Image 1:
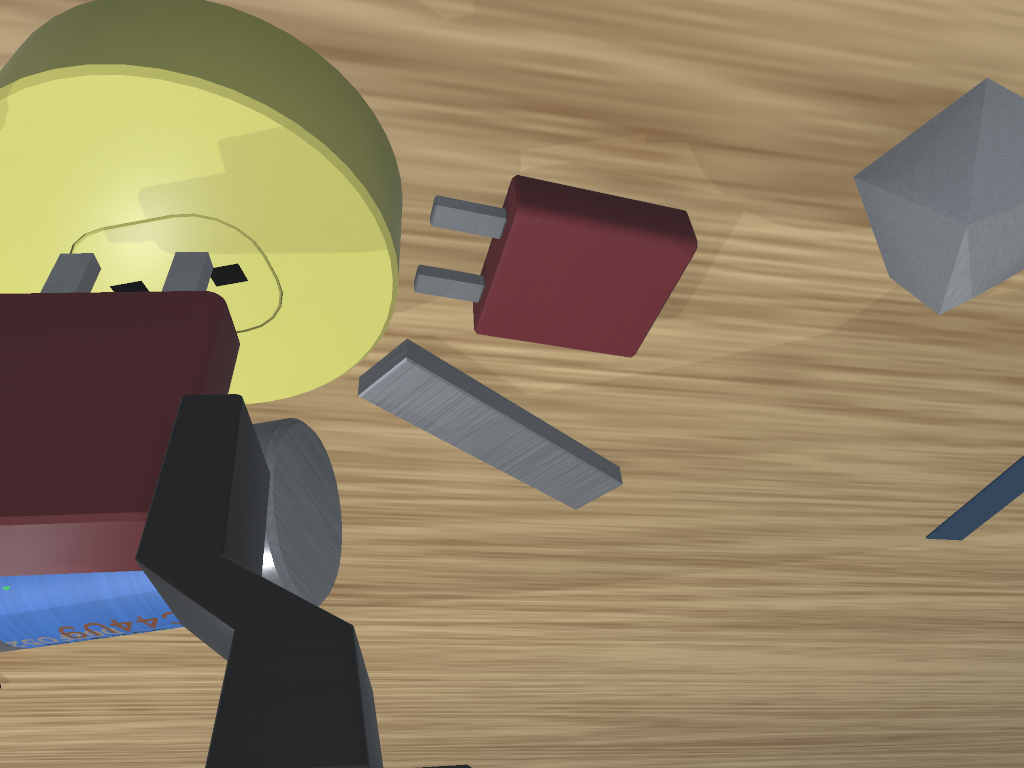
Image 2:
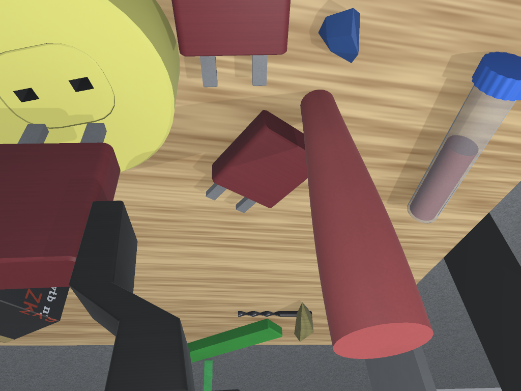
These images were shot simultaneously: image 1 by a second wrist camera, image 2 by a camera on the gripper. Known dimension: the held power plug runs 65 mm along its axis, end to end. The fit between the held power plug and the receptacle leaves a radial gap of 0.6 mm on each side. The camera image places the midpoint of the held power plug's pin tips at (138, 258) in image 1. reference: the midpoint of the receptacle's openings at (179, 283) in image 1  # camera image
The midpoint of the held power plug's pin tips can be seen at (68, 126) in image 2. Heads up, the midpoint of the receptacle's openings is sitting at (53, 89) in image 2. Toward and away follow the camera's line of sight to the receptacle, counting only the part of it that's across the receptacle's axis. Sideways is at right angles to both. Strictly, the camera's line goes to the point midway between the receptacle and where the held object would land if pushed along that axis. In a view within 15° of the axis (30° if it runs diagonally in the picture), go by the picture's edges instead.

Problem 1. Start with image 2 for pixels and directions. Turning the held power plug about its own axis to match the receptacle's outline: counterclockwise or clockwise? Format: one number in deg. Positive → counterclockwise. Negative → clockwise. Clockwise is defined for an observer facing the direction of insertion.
12
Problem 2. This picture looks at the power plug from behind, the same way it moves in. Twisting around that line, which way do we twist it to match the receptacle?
Counterclockwise.
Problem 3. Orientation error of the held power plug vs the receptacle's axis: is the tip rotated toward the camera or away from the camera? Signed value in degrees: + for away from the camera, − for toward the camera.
0
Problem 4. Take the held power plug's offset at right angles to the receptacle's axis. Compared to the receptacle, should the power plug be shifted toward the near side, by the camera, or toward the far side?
Toward the near side, 8.3 mm.
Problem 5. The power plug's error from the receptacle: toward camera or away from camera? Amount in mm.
Away from camera, 8.3 mm.
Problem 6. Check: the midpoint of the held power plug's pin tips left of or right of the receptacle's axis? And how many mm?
right, 9.5 mm
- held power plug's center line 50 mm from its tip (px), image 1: (55, 464)
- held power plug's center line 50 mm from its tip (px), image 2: (24, 232)
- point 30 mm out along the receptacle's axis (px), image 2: (26, 143)
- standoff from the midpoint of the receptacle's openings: 6.5 mm
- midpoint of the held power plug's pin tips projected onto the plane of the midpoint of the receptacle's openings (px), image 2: (72, 116)
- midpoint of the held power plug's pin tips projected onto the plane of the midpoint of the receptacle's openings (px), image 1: (147, 238)
